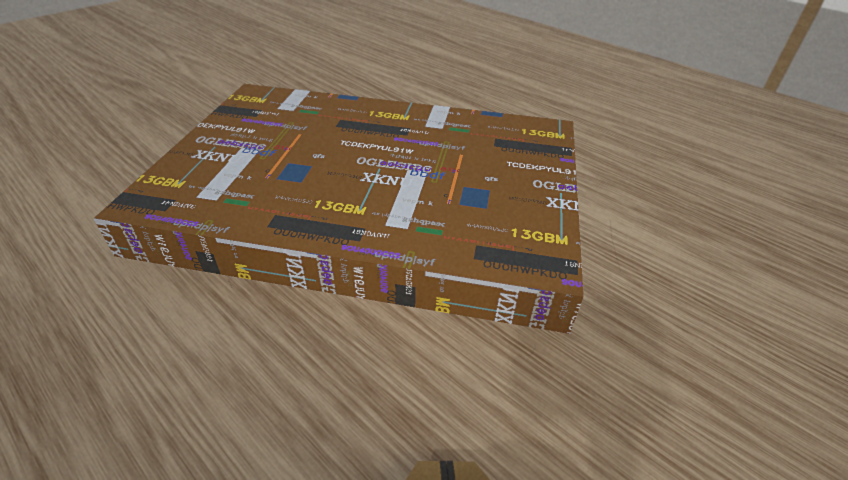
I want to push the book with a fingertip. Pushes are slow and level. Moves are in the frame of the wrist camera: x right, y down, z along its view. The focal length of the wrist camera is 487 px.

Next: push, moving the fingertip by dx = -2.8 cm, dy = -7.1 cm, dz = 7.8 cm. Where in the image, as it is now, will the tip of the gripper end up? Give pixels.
(378, 239)

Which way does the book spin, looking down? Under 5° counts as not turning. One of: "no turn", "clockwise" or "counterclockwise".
no turn
